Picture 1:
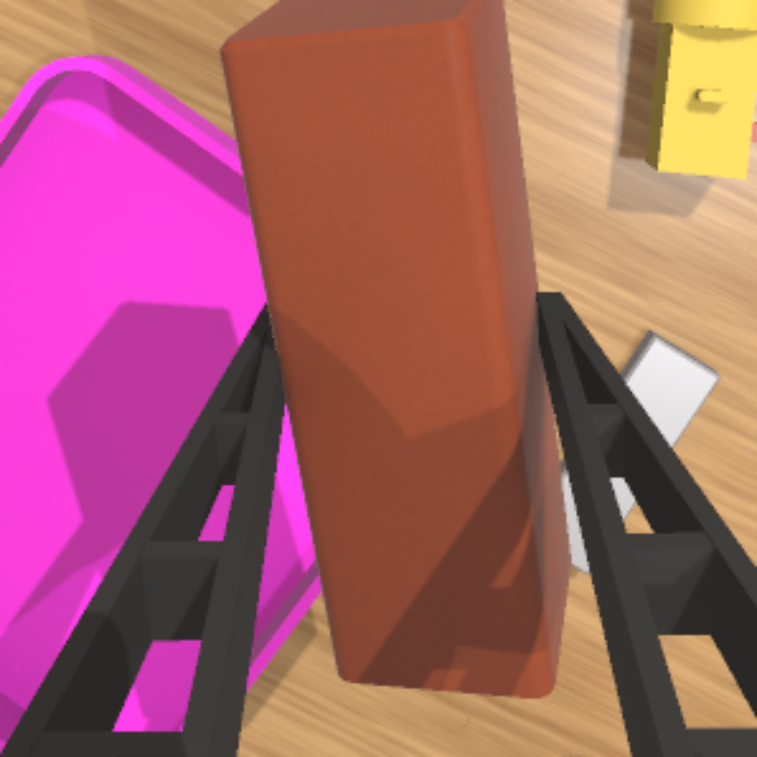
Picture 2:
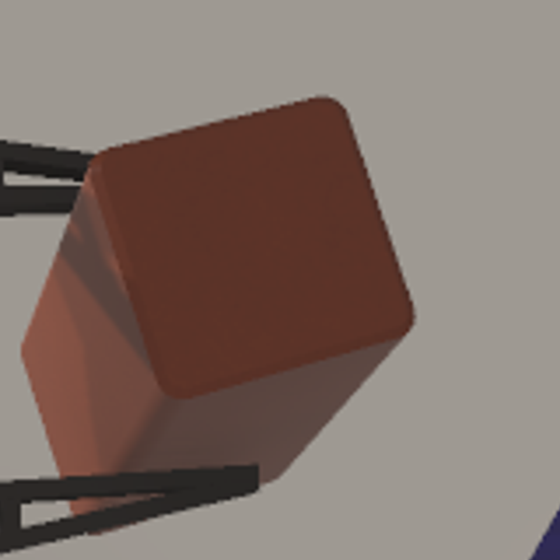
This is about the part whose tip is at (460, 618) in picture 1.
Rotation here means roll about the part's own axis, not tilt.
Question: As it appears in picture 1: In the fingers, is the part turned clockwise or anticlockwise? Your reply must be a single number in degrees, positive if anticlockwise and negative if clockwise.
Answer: -13
